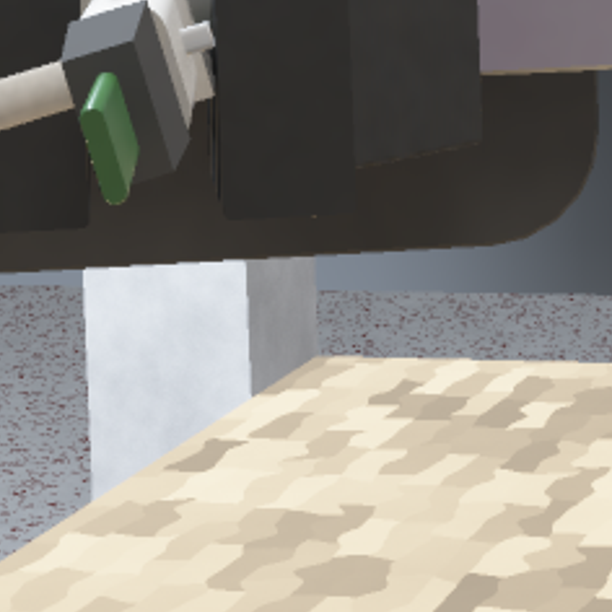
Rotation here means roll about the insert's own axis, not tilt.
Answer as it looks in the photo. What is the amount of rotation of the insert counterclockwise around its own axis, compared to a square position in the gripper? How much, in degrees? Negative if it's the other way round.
+14.8
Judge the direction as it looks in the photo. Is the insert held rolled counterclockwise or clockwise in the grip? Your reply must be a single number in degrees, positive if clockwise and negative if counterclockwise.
-14.8
